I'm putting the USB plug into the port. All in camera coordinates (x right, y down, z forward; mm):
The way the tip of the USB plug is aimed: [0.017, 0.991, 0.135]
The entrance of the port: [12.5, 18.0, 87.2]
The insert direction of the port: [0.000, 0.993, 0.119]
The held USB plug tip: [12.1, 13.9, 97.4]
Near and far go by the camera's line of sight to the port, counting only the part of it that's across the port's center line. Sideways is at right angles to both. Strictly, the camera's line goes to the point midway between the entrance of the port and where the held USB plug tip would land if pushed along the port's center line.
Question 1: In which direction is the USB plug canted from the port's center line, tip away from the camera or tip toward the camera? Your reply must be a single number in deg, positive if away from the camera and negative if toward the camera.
1.1
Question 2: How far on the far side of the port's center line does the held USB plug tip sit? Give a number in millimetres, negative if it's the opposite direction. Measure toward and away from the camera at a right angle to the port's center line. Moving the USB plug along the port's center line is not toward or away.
10.5
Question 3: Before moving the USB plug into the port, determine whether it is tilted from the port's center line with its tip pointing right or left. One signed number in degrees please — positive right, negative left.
0.8
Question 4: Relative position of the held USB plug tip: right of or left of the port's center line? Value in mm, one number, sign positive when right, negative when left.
-1.8
